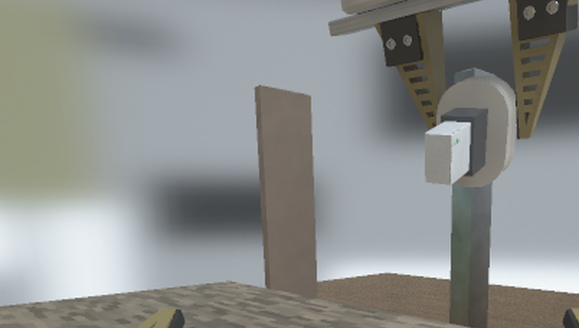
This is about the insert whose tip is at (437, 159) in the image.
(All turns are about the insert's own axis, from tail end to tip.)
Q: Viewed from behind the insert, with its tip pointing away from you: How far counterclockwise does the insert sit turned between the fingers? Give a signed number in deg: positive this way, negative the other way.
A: +8.3
